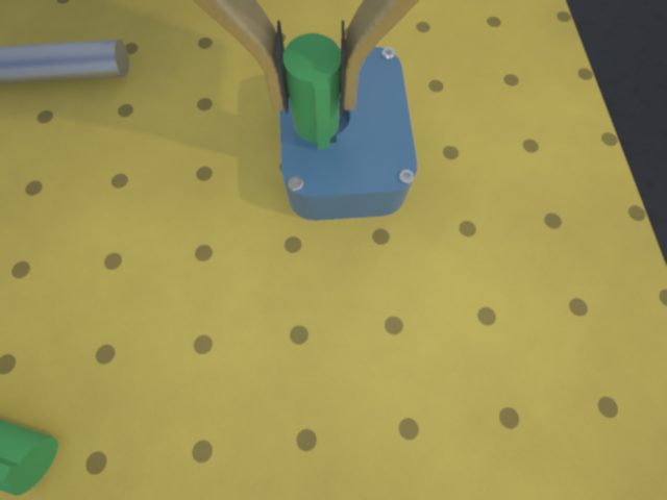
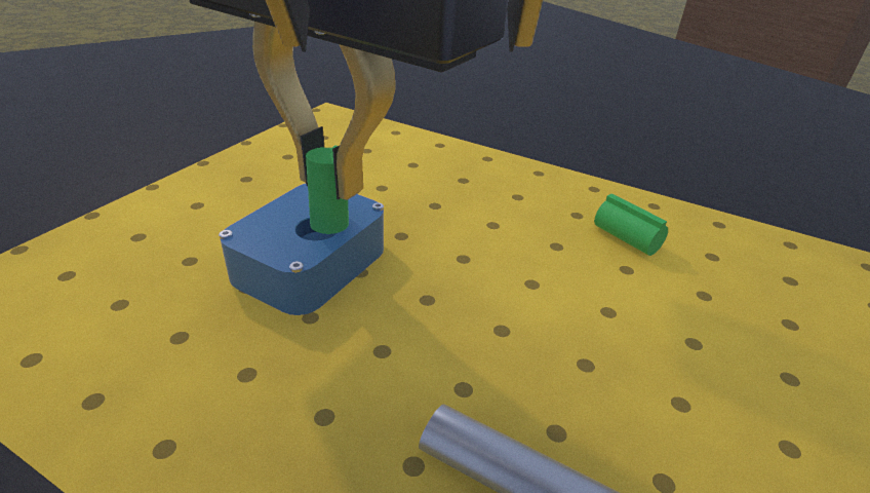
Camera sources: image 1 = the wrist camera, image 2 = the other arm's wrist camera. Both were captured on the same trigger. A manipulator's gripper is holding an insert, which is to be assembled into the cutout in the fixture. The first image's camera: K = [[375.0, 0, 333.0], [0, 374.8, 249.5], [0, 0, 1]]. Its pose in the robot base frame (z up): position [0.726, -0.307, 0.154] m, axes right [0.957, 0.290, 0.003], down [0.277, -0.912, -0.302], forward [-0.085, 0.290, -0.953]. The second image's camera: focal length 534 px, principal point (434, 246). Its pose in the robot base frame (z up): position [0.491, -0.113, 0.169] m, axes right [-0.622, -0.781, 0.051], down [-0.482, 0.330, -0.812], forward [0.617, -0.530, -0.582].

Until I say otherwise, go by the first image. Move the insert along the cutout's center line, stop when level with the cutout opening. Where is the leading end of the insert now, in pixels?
(316, 124)
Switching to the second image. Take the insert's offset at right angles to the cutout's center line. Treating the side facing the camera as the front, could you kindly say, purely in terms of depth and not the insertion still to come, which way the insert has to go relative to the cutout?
Toward the front
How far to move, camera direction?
0.8 mm toward the camera.
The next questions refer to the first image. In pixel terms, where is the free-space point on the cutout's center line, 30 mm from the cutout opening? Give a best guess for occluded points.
(323, 58)
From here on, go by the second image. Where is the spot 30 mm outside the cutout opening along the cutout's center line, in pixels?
(312, 173)
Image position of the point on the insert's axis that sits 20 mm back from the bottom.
(328, 187)
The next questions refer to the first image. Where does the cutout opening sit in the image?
(325, 114)
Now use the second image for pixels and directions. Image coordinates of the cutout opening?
(317, 227)
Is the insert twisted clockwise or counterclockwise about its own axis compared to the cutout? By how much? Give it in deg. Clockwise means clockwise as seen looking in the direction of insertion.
11° counterclockwise
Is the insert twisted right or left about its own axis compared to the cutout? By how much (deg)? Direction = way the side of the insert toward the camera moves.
11° right
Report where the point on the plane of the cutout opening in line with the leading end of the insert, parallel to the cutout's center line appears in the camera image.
(329, 226)
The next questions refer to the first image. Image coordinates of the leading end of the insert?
(316, 122)
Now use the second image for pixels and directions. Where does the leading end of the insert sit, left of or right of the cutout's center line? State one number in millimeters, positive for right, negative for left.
6.0
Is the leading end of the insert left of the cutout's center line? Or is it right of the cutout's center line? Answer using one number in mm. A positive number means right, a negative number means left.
6.0
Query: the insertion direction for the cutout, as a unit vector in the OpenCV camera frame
[-0.05, 0.81, 0.58]
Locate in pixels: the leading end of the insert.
(329, 223)
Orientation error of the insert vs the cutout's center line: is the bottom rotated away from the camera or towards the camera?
Towards
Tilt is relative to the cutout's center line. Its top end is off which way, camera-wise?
Away from the camera.
